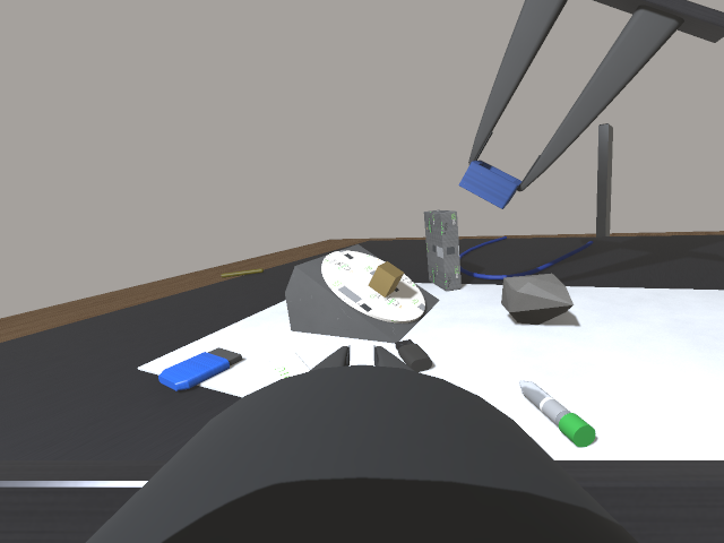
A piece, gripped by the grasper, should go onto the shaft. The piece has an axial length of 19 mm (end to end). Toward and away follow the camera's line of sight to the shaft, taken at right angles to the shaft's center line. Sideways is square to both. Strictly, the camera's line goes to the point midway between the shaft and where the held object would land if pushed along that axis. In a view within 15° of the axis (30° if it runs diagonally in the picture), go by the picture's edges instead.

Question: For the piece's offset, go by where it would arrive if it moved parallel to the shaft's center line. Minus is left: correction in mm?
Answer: -35.5 mm
